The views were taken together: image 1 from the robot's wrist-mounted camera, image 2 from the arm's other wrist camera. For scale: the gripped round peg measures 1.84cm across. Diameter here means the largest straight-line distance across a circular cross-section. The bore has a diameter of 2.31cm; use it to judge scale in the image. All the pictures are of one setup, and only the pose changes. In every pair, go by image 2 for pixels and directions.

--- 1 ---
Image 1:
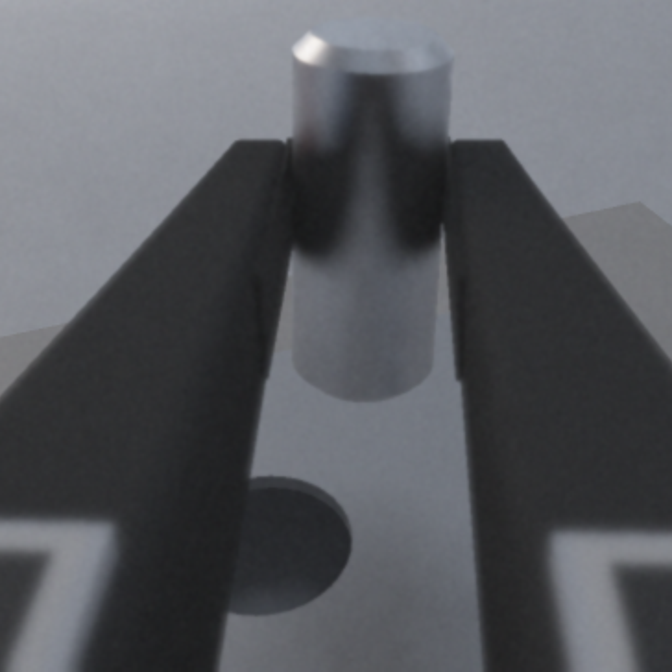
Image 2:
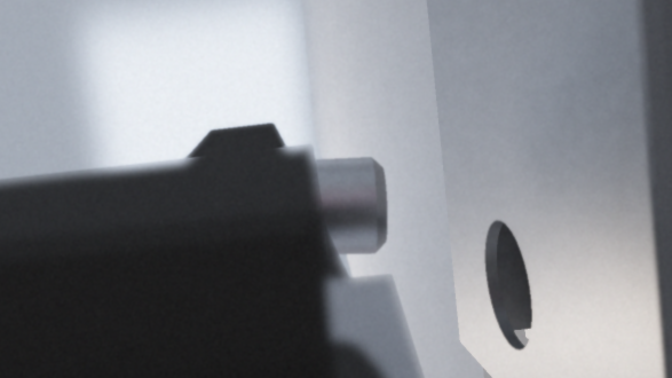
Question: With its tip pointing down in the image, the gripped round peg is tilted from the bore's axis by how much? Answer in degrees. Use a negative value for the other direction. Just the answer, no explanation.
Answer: +5
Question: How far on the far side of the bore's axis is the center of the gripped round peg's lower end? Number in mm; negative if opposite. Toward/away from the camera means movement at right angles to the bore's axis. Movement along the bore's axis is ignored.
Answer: +2.6
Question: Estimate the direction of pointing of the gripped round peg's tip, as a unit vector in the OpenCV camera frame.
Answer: [0.99, -0.04, -0.15]

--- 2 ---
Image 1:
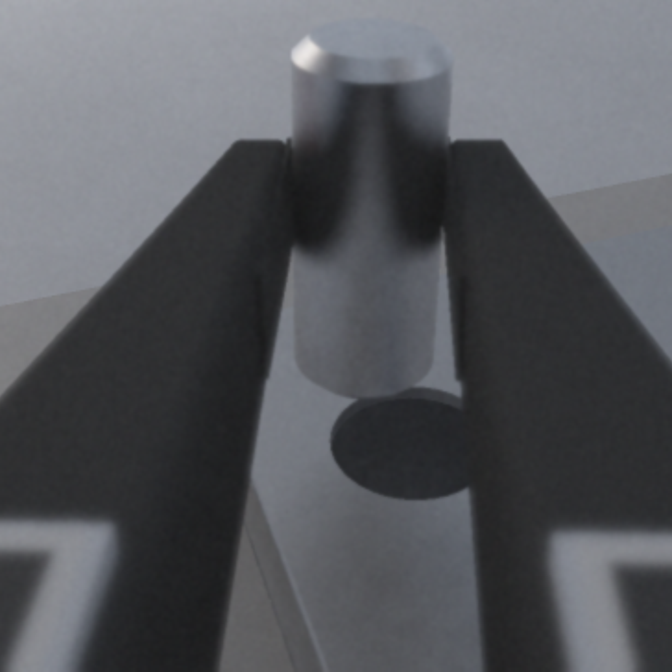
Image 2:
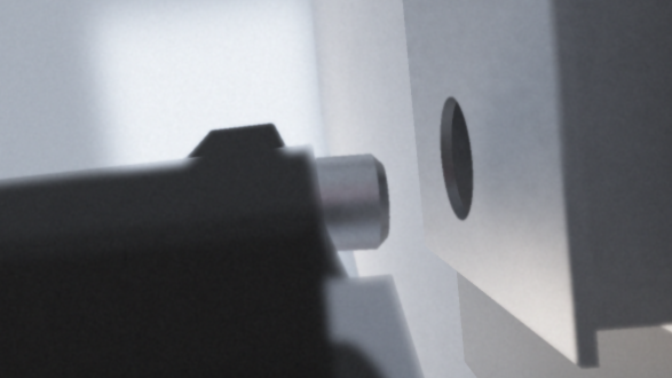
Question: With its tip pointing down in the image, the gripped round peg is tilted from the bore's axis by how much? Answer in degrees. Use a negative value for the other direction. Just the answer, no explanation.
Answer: +2
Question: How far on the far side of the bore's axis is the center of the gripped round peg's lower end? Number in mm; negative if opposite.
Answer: +2.0
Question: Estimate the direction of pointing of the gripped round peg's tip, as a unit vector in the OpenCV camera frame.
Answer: [0.99, -0.07, -0.10]

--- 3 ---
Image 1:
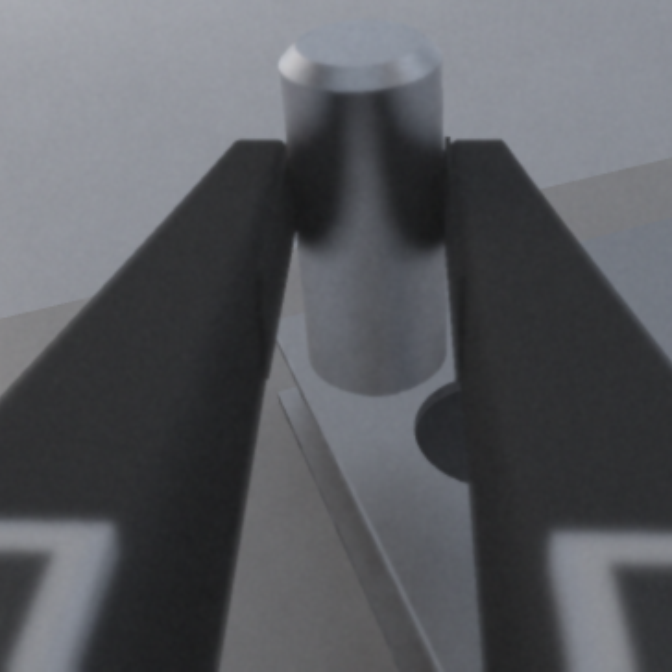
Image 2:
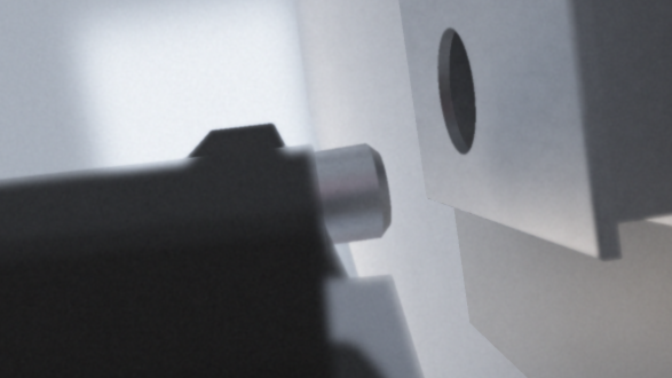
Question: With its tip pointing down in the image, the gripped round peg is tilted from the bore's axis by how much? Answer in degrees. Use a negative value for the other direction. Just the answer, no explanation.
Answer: 0
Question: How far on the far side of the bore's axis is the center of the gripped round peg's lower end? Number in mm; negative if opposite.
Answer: +3.6
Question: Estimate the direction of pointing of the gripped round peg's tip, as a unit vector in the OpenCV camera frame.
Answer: [0.98, -0.15, -0.09]
